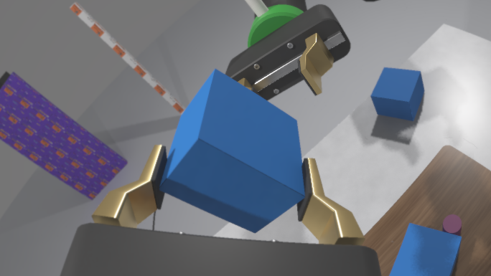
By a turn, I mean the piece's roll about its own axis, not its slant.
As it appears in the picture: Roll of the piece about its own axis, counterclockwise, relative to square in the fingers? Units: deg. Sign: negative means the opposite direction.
-30.6
